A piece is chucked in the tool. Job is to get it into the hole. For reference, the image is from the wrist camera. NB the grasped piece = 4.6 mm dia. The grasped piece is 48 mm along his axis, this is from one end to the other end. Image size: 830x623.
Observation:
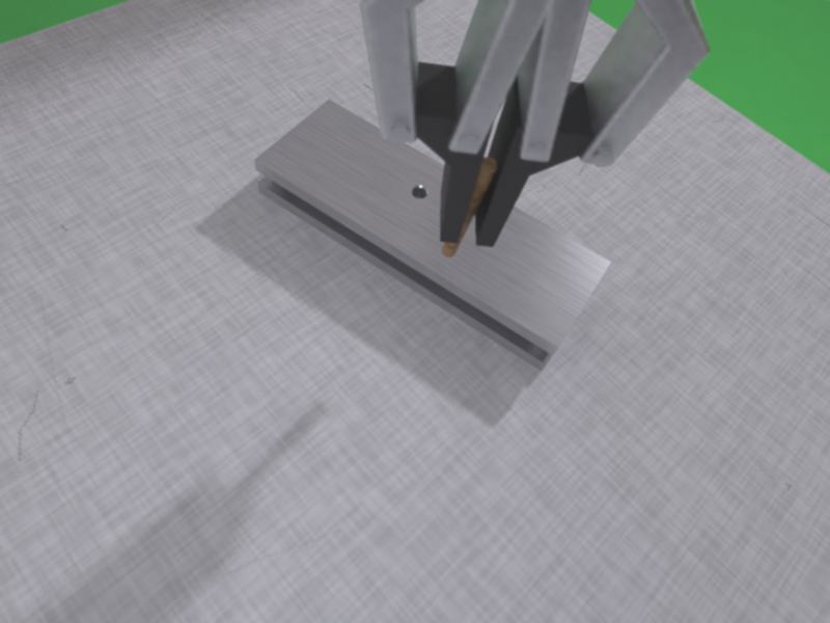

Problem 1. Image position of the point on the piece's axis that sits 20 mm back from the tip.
[462, 220]

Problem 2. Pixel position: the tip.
[448, 251]

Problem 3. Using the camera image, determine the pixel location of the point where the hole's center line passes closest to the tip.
[425, 161]

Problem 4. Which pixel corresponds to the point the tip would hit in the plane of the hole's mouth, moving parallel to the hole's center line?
[440, 278]

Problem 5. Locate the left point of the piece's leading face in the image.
[441, 249]

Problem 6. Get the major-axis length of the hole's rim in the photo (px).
15

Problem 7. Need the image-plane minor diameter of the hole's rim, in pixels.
11

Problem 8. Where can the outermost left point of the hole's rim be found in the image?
[411, 190]

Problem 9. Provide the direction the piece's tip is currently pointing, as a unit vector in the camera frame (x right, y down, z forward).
[-0.15, 0.35, 0.93]

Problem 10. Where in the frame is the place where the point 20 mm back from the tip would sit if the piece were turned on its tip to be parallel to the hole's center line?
[460, 209]

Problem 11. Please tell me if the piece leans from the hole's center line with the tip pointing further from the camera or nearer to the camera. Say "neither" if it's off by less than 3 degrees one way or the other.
Further

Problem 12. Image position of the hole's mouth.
[419, 192]

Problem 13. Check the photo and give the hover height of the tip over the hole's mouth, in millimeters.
15.7

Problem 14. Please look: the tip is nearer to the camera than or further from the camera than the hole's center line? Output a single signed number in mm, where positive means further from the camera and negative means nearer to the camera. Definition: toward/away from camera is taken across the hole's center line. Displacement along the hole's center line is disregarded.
-36.1

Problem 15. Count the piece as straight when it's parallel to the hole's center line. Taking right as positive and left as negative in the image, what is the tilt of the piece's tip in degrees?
-4°

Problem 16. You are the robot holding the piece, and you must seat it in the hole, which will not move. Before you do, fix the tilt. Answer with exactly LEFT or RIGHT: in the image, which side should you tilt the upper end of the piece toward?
LEFT
